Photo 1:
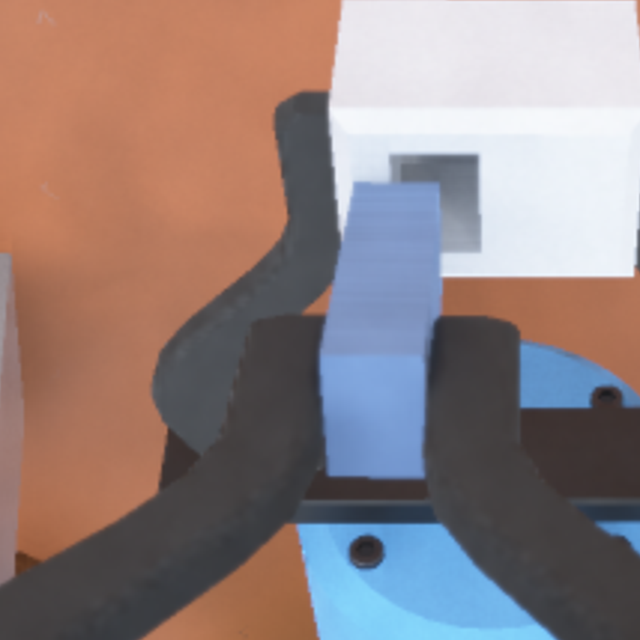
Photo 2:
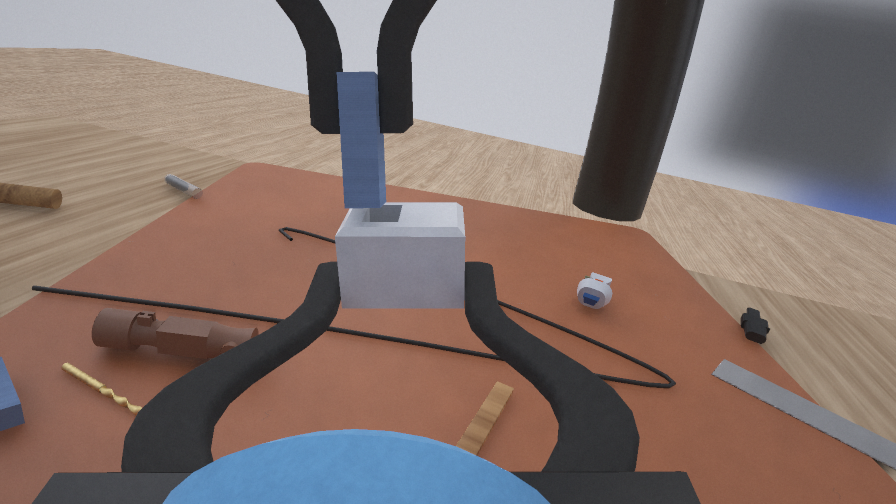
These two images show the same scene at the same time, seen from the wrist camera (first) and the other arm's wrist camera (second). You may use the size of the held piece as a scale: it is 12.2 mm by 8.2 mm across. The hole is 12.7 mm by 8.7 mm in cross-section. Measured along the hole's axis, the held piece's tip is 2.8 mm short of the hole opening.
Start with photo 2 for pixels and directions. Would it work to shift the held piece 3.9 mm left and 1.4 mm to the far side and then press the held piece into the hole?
Not yet. That move goes the wrong way. Tilt the held piece's rear end 12 degrees to the near side, pivoting on its tip. Move the held piece 3.9 mm right and 1.4 mm to the far side. Then push it straight in.
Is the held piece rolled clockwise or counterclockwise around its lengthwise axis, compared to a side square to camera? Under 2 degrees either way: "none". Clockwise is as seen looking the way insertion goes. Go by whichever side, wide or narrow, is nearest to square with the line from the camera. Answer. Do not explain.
clockwise
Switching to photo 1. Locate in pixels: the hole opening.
(436, 204)
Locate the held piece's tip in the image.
(398, 238)
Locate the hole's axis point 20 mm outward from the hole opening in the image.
(430, 347)
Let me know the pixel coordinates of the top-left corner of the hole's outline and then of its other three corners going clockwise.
(388, 153), (480, 153), (481, 252), (395, 252)
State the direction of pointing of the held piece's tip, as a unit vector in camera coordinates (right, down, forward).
[0.00, -0.54, 0.84]
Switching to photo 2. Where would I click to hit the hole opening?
(382, 213)
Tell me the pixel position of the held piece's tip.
(366, 204)
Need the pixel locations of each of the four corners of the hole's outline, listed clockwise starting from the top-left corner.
(369, 204), (402, 205), (398, 222), (361, 222)
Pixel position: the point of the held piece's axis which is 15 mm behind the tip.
(363, 141)
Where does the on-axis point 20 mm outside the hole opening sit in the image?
(378, 131)
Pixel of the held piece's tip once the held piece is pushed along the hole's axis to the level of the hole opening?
(367, 215)
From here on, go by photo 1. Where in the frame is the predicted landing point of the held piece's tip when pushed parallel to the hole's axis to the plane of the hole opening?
(400, 219)
